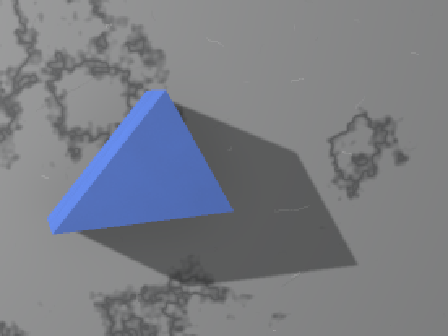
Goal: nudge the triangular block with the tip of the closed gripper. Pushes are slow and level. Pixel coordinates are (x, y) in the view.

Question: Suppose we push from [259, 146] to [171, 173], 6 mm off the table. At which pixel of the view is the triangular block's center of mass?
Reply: [141, 173]

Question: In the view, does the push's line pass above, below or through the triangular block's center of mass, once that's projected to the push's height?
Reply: Below it

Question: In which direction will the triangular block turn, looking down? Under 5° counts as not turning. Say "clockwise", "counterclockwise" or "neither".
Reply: clockwise
